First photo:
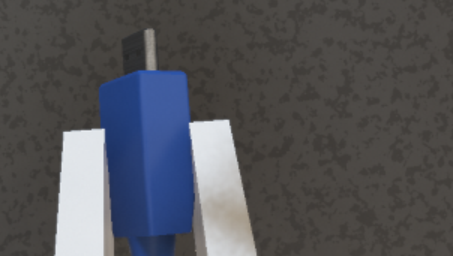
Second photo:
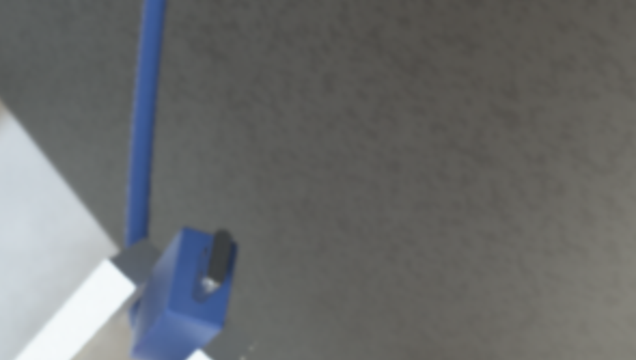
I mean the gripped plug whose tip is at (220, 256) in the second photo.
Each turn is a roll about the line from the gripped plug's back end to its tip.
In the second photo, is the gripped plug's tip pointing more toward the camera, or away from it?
toward
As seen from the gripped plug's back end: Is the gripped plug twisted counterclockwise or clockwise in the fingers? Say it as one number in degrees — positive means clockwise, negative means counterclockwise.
30.6
